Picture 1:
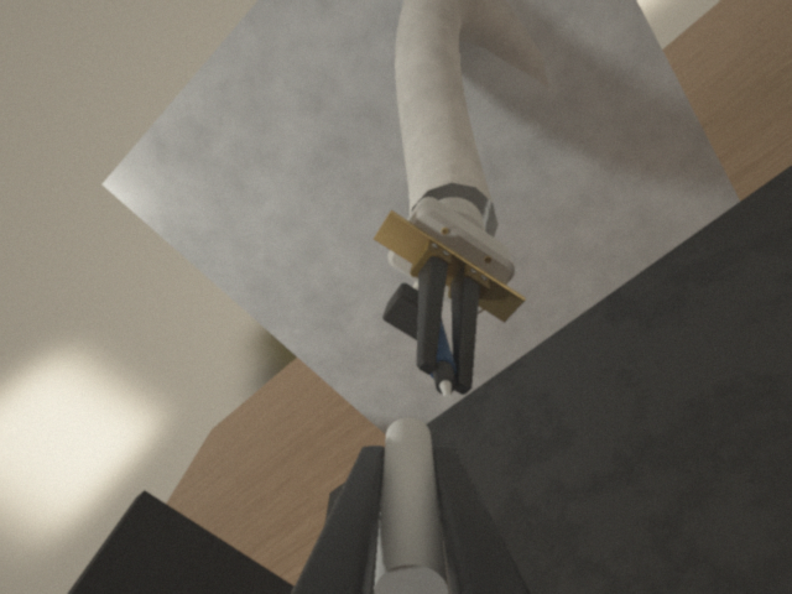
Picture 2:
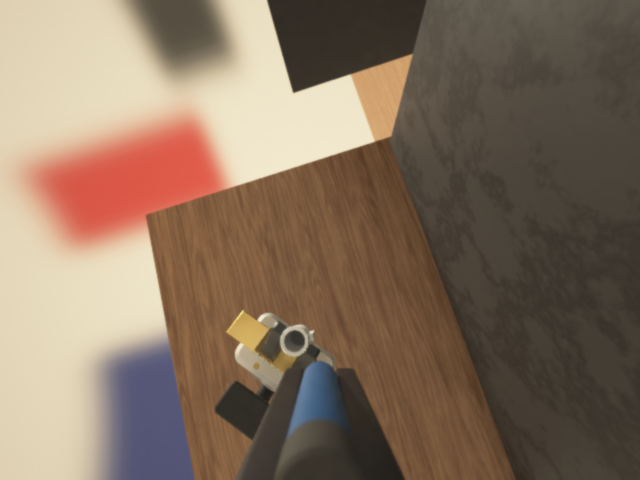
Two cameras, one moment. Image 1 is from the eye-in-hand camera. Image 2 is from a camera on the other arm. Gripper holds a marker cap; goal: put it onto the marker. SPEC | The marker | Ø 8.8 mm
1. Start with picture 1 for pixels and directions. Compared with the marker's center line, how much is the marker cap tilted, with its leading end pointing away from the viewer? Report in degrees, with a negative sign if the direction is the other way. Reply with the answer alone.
+1
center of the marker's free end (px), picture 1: x=448, y=396
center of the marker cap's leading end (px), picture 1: x=408, y=436
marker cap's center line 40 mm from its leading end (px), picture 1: x=410, y=555
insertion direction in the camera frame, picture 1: [0.02, -0.27, 0.96]
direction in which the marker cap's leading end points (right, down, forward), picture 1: [0.02, -0.25, 0.97]
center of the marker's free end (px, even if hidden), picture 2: x=320, y=368
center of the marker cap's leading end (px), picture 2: x=294, y=341
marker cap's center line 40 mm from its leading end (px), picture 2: x=299, y=336
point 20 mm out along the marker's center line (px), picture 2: x=320, y=360
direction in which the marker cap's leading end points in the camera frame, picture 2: [0.01, -0.25, -0.97]
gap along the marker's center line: 22.8 mm
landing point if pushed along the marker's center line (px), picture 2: x=289, y=346
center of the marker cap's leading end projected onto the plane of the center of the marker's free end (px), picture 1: x=407, y=397
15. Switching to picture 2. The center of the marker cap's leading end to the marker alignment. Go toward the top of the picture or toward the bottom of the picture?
down
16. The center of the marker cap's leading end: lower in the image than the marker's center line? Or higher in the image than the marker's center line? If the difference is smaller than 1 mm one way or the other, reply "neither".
higher
